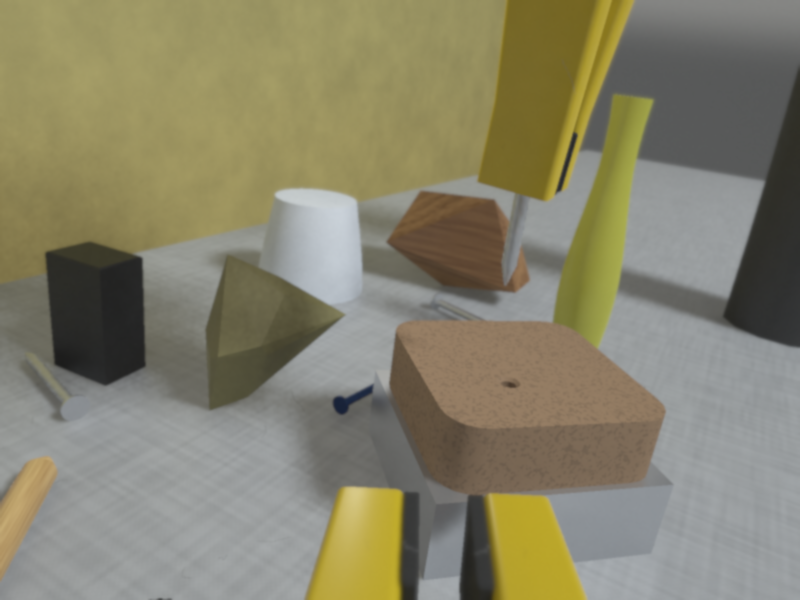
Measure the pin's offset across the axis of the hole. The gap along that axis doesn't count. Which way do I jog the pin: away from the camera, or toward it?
toward

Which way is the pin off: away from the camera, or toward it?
away

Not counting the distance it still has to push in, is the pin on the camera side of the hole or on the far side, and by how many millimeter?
On the far side, 4.9 mm.

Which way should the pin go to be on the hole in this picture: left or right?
right

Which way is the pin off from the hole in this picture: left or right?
left

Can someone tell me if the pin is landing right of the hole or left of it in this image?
It's landing left of it.
